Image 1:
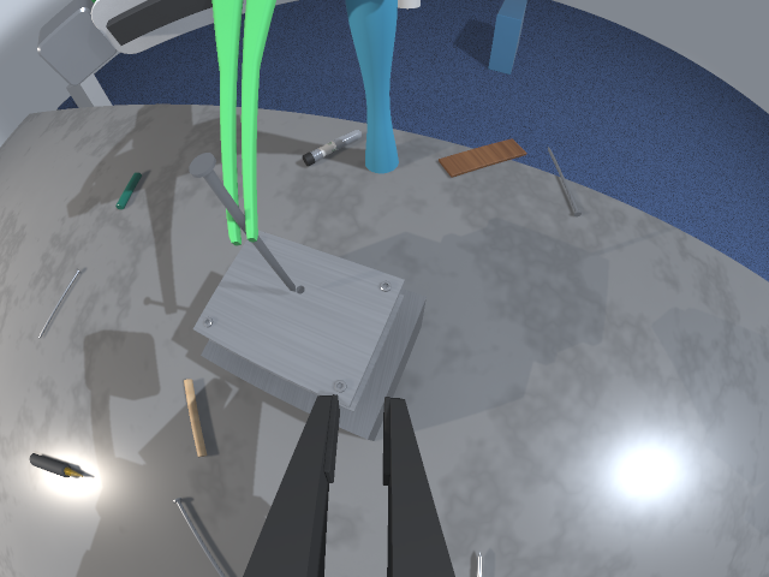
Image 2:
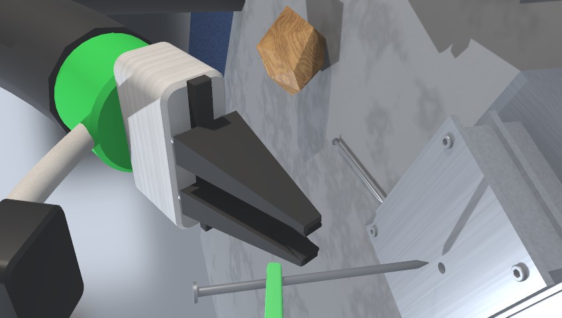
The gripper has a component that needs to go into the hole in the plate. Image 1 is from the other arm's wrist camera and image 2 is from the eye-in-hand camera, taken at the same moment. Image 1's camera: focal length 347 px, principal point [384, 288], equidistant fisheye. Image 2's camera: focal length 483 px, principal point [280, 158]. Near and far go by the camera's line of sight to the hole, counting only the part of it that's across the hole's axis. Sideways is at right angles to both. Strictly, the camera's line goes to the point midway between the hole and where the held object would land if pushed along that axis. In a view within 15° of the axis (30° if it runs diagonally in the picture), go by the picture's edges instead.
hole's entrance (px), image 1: [300, 289]
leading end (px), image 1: [295, 291]
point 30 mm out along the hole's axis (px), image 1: [277, 247]
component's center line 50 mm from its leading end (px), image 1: [242, 221]
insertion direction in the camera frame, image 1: [0.04, 0.44, 0.90]
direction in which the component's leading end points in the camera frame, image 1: [0.04, 0.36, 0.93]
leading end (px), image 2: [428, 262]
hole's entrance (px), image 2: [441, 268]
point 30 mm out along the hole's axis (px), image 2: [356, 287]
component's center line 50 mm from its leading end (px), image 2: [273, 282]
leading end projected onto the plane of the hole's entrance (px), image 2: [437, 260]
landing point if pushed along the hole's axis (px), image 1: [297, 295]
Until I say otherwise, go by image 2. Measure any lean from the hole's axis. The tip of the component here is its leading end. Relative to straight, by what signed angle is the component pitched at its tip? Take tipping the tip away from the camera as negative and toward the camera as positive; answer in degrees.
+3°
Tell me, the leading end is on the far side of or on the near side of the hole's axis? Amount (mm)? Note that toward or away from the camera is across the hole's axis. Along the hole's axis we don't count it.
far side, 0.8 mm
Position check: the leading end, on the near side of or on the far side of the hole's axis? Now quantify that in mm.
far side, 0.8 mm
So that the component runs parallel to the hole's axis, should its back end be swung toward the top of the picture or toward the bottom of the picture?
down
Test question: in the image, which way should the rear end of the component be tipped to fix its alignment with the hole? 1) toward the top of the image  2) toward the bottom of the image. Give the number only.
2
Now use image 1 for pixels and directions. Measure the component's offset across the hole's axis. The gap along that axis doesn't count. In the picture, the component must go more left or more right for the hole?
More right
